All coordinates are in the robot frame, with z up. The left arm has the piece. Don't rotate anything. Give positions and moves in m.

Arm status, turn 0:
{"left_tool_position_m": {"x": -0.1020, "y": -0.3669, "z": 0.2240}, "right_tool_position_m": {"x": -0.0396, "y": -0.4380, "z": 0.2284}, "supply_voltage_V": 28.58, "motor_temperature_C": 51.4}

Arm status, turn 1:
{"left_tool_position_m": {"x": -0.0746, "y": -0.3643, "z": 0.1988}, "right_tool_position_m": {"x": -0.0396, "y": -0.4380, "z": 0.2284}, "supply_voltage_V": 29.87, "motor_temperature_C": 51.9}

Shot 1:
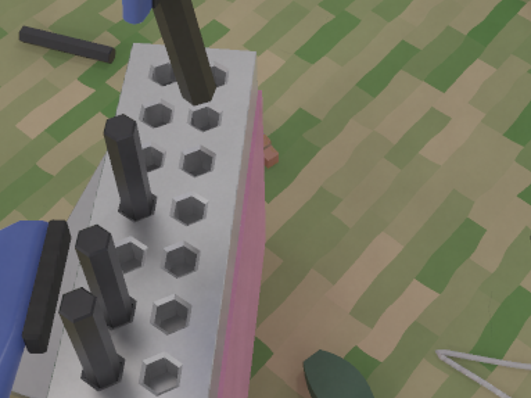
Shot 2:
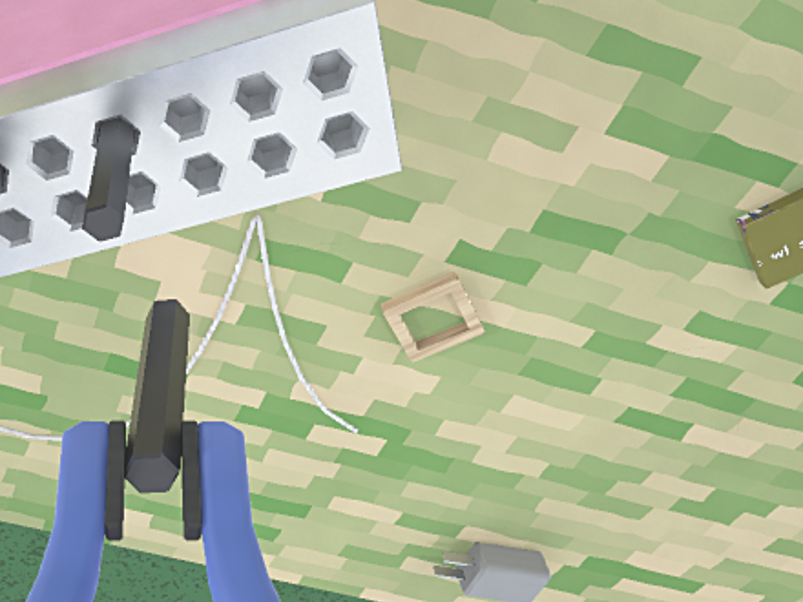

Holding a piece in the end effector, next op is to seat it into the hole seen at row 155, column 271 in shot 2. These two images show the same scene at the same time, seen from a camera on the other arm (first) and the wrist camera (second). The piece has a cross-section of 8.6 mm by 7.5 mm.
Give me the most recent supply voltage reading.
29.87 V

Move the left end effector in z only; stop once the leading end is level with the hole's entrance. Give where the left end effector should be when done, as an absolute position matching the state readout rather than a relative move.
{"x": -0.0746, "y": -0.3643, "z": 0.1559}

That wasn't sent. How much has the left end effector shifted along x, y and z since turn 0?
{"x": 0.0274, "y": 0.0026, "z": -0.0252}
